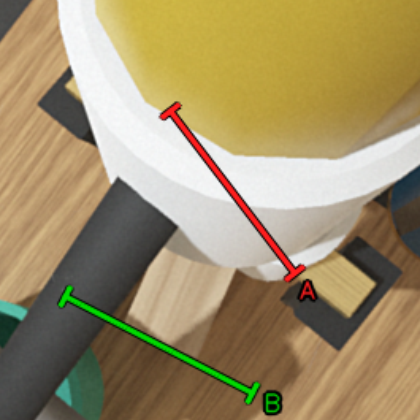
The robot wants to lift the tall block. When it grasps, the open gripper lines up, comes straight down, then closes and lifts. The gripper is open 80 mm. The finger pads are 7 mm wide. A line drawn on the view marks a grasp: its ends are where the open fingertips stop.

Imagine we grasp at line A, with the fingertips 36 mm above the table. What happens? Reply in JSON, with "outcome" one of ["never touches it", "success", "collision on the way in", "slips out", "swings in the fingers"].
{"outcome": "slips out"}
